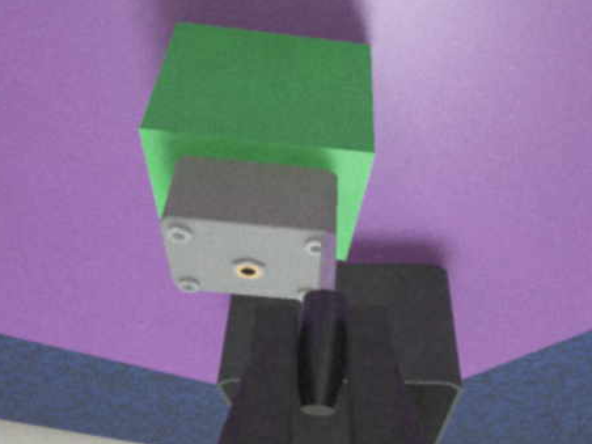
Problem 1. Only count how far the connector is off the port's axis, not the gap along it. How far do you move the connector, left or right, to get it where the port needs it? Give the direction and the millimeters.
21.0 mm left

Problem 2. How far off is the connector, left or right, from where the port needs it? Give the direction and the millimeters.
21.0 mm right

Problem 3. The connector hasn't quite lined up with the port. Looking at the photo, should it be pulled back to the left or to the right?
It should be pulled back to the left.

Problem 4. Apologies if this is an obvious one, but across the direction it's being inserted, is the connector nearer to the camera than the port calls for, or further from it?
nearer

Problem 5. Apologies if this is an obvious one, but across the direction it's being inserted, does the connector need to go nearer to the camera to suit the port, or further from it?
further
